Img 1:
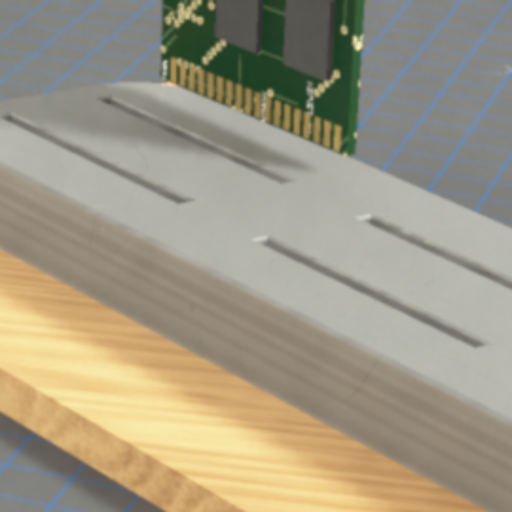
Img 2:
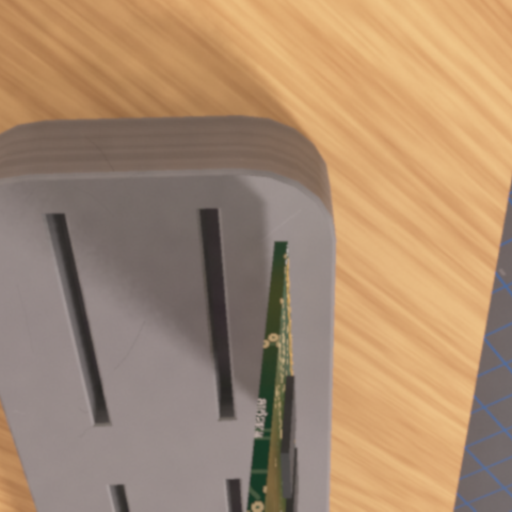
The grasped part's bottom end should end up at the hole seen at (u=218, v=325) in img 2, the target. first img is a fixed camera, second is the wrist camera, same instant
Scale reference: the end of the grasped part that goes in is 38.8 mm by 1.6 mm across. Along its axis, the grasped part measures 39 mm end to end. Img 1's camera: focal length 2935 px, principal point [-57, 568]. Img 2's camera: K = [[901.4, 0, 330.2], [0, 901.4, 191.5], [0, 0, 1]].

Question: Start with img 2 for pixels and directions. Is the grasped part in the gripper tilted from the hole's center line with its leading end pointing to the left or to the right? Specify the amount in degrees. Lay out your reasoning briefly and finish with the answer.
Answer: Leading end at [286, 350]
20 mm back along its center line: [276, 482]
If it were straight, that would be at [291, 482]
The difference has a component of 15.3 px to the left
At about 8.71 px/mm, that's 15.3 / 8.71 = 1.8 mm
Its tail end leans asin(1.8 / 20) = 5° that way, so its leading end points to the right
Answer: 5 deg right
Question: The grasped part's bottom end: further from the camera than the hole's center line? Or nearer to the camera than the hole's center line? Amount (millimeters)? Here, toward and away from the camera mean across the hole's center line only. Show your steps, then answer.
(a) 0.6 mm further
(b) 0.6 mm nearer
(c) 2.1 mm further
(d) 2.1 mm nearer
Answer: Img 2: leading end at [286, 350], hole at [218, 325]
Img 1: leading end at [254, 116], hole at [193, 138]
Let g be the gap along the axis, d the offset away from img 2's camera, and s the offset to the right in img 2
s ≈ 8.9 mm
In img 2 it looks 3.1 mm out along the axis: 0.73 g + 0.69 d - 0.03 s = 3.1
In img 1 it looks 3.8 mm out along the axis: 0.95 g - 0.24 d + 0.2 s = 3.8
Solving: g = 2.7 mm, d = 2.1 mm
Answer: c
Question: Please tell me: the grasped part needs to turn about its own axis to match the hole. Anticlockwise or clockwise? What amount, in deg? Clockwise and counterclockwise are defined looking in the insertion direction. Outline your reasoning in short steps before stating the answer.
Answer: Across its leading end, its midline runs from [280, 350] to [292, 350]
Matched to the hole, that would run from [280, 350] to [292, 351]
So it's rolled about 1° anticlockwise
Answer: 1 deg clockwise
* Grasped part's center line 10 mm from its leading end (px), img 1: [257, 47]
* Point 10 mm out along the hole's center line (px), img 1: [200, 68]
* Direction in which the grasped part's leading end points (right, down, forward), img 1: [0.01, 0.87, 0.49]
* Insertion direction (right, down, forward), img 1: [-0.06, 0.89, 0.45]
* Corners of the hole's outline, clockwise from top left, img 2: [198, 210], [218, 209], [234, 419], [219, 419]
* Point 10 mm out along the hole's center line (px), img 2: [216, 384]
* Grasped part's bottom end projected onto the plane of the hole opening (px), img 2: [285, 335]
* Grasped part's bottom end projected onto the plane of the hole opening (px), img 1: [252, 134]
